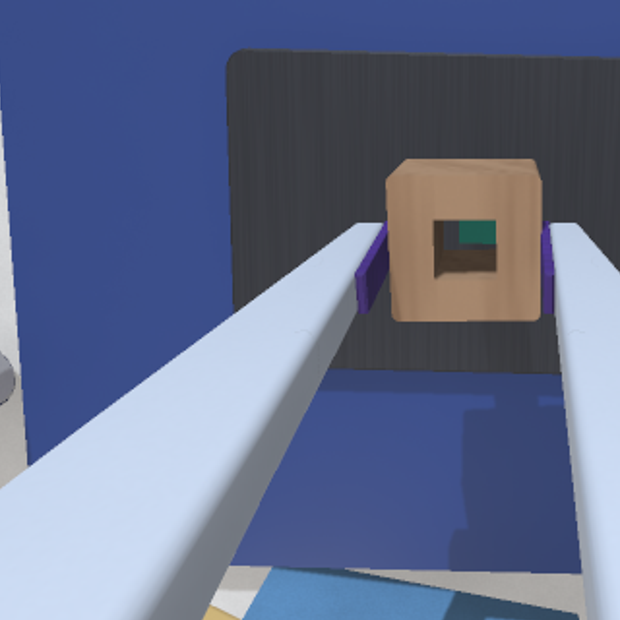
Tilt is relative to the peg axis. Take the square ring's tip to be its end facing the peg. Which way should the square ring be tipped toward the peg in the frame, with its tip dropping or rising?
dropping
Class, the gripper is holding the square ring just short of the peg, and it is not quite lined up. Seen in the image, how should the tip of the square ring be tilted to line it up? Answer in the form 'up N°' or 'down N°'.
down 5.9°
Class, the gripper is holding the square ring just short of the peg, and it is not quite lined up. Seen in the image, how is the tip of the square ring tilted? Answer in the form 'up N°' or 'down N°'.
up 5.9°
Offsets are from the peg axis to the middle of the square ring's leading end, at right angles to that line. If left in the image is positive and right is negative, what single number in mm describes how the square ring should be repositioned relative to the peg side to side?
-2.3 mm
